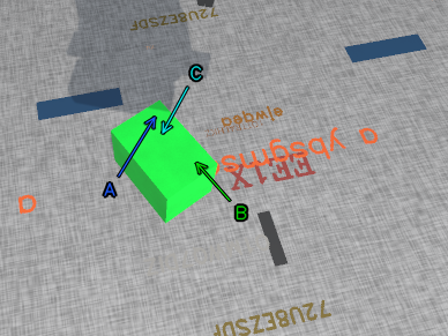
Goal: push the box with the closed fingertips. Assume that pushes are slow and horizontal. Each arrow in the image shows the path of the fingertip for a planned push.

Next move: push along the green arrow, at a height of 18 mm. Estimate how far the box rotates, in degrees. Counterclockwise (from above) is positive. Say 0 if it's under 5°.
24
